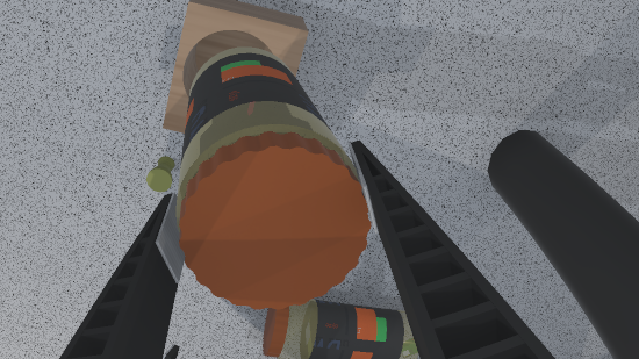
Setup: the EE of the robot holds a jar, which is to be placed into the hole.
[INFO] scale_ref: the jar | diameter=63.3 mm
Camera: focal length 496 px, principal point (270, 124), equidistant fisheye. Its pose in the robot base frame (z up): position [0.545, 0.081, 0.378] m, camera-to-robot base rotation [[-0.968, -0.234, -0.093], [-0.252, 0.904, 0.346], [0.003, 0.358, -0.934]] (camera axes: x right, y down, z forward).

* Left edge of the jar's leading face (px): (193, 91)
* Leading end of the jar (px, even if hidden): (244, 100)
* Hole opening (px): (230, 77)
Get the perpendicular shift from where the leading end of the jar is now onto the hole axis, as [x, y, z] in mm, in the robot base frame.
[10.9, 2.0, 0.0]
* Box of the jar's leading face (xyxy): [192, 49, 294, 147]
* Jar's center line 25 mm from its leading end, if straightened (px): (242, 115)
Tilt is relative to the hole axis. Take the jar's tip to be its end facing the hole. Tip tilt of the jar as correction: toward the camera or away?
As correction, the tip should be tilted 3° toward the camera.
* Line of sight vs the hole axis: 16°
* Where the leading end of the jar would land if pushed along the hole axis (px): (247, 78)
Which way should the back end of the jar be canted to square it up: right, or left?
It should be canted left.
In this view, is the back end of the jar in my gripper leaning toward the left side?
No
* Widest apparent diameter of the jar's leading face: 102 px
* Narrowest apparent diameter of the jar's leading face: 97 px
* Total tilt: 7°
